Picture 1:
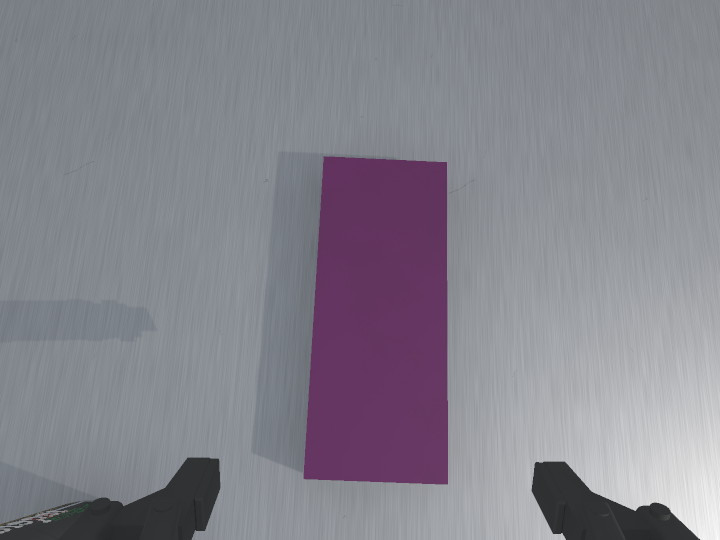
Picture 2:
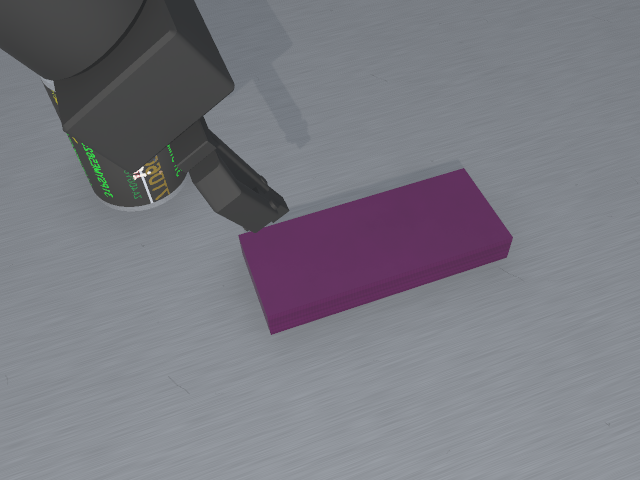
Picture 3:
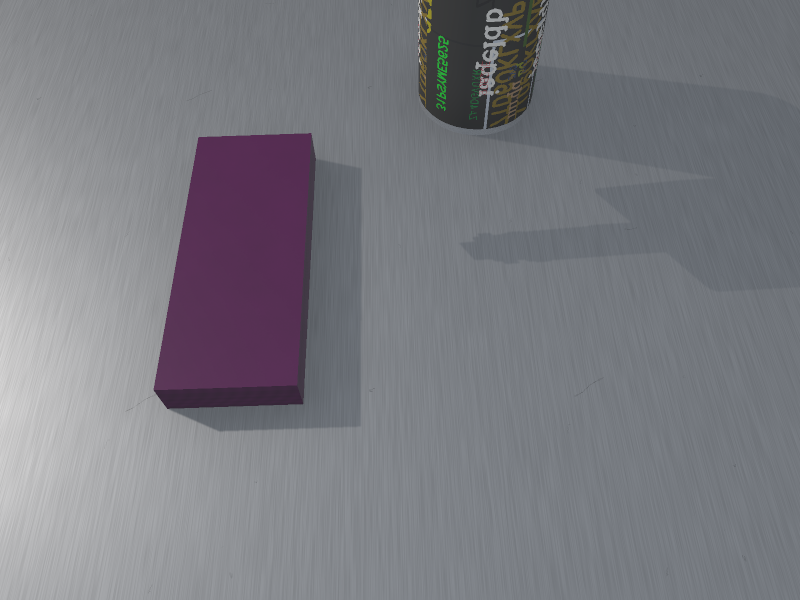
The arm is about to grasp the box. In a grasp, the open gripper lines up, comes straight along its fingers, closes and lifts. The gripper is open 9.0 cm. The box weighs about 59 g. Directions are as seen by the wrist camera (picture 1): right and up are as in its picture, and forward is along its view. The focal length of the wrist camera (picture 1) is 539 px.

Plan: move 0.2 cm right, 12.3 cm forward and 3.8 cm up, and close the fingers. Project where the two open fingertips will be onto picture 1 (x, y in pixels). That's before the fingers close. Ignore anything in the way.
(286, 308) and (461, 311)

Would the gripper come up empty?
No

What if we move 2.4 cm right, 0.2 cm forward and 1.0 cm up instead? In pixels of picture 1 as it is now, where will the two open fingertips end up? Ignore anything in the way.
(303, 434) and (611, 438)

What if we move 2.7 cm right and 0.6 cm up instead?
(314, 452) and (625, 455)
